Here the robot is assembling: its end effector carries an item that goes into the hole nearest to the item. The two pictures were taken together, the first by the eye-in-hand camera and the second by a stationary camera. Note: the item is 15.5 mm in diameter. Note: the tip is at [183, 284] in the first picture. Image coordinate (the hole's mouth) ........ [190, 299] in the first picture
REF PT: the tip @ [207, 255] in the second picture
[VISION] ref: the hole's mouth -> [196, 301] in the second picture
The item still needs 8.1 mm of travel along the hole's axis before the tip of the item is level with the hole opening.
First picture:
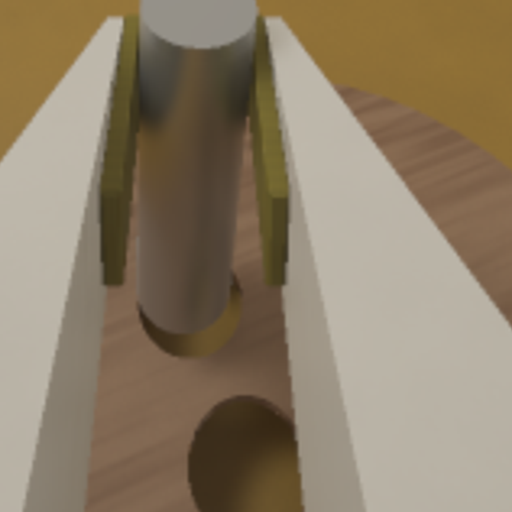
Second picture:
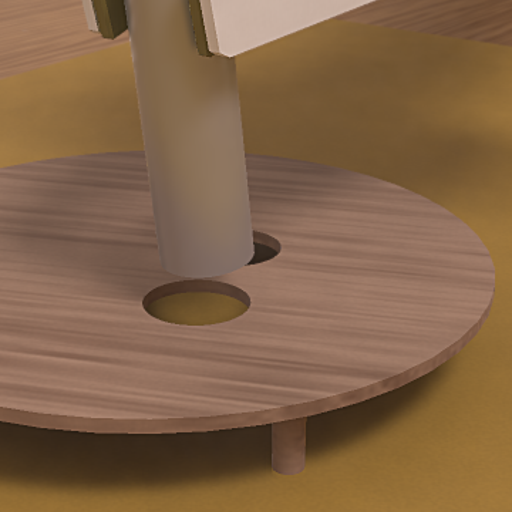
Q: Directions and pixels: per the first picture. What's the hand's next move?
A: Swing the item's upper end 2° left and 6° to the near side, pivoting on its tip. Move the item 1 mm right and 2 mm to the far side. Then slide it straight in.
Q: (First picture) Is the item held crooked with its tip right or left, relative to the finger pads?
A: left
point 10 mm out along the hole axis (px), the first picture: [189, 268]
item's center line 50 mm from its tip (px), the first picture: [195, 55]
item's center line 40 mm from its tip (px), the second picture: [179, 17]
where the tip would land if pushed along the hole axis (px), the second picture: [207, 300]
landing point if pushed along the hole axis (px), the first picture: [183, 309]
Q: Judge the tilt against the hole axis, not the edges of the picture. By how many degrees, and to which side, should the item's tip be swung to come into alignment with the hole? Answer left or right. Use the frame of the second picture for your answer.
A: 6 degrees, left
